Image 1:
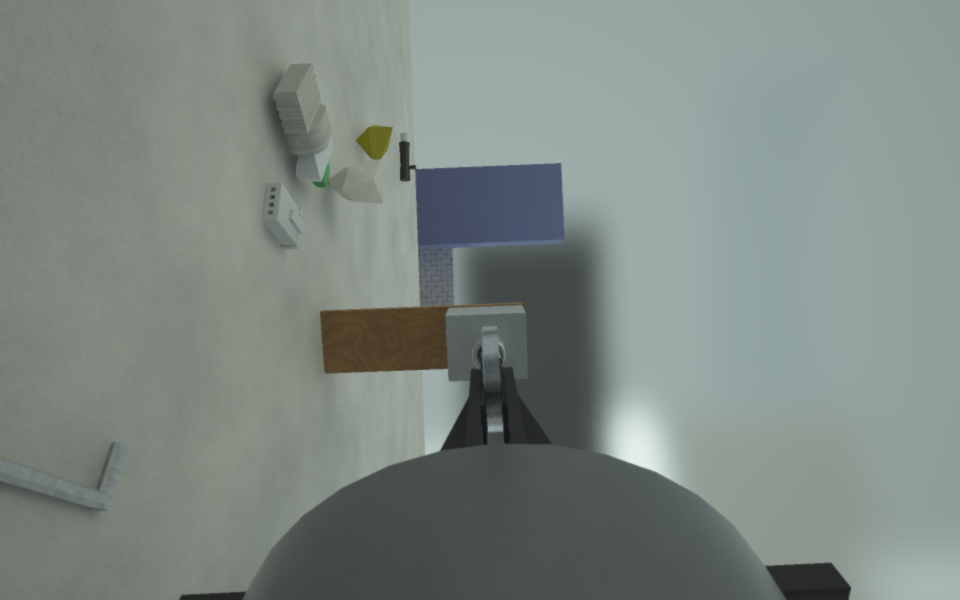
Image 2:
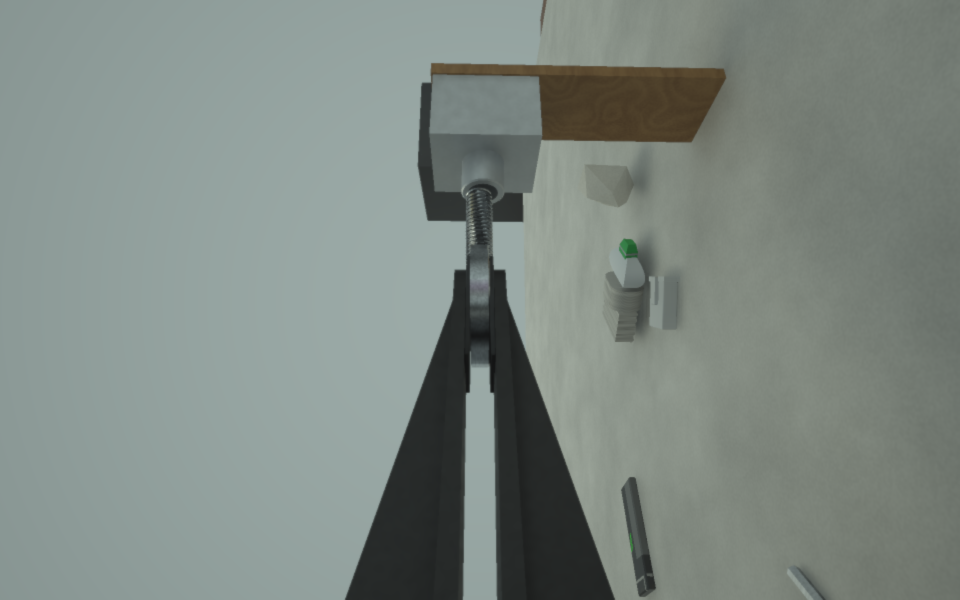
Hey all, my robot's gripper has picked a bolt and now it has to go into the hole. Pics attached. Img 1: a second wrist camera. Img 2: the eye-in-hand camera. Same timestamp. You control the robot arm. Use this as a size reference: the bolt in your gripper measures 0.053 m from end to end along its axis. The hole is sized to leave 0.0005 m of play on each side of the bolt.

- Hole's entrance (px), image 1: (488, 355)
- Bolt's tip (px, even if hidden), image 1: (491, 354)
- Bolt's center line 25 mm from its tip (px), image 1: (492, 369)
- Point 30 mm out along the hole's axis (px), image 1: (489, 375)
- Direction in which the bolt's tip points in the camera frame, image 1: [0.02, -0.11, 0.99]
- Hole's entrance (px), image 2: (482, 193)
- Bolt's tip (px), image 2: (478, 194)
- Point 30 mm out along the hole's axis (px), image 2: (482, 281)
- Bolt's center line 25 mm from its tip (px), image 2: (479, 267)
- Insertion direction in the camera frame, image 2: [0.00, -0.90, 0.43]
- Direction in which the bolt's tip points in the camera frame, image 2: [-0.01, -0.91, 0.42]
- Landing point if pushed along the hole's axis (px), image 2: (478, 194)
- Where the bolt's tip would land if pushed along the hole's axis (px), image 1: (491, 353)
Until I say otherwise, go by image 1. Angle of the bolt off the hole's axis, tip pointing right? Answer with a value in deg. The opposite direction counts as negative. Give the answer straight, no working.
+1
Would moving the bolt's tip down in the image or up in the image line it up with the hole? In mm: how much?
0.6 mm down
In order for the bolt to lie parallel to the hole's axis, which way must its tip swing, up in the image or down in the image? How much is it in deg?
1° up
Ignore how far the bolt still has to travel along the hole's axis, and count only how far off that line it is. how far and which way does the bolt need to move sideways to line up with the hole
1.2 mm left
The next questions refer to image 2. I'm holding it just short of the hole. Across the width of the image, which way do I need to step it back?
To the right.
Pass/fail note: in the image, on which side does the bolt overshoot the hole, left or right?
Left
